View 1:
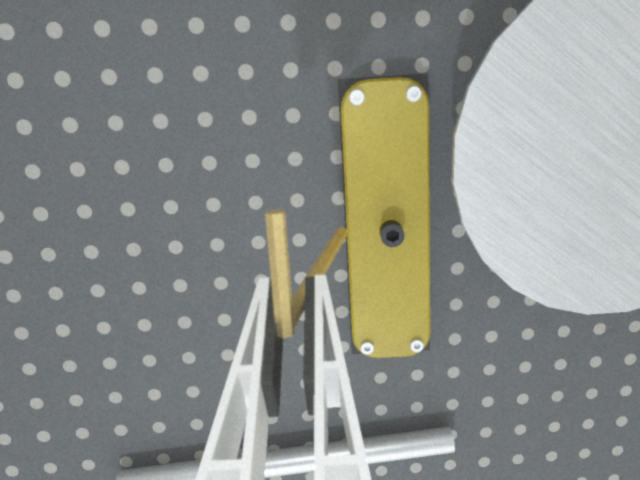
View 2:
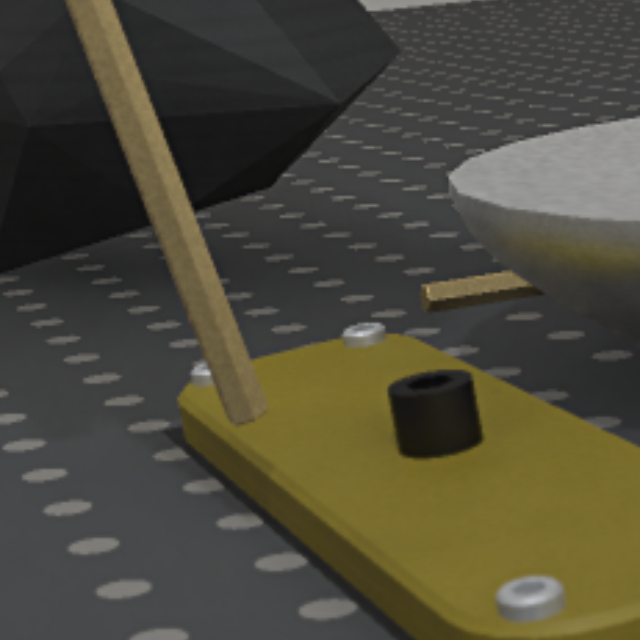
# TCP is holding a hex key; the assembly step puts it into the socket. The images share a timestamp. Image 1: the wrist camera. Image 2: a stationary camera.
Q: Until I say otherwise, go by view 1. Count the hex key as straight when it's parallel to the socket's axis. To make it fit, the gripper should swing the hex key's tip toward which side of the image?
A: Left

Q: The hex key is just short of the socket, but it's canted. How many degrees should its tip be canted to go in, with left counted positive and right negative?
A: +11°

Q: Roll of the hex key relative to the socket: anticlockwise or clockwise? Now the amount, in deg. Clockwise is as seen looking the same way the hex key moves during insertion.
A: 0°

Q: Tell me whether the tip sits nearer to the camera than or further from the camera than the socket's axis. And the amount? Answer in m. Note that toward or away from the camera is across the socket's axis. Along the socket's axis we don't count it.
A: Nearer, 0.0055 m

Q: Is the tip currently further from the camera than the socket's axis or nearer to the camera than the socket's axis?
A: Nearer
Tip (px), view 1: (341, 232)
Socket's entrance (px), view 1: (392, 236)
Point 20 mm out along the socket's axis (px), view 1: (399, 254)
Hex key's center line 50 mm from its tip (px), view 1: (310, 284)
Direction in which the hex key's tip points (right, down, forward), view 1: [0.20, -0.29, 0.93]
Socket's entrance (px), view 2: (429, 382)
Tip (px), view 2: (249, 416)
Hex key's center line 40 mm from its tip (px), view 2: (101, 35)
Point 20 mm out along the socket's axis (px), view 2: (392, 182)
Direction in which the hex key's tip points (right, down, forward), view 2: [0.36, 0.93, 0.04]
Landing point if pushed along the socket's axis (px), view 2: (250, 421)
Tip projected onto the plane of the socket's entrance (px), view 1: (341, 231)
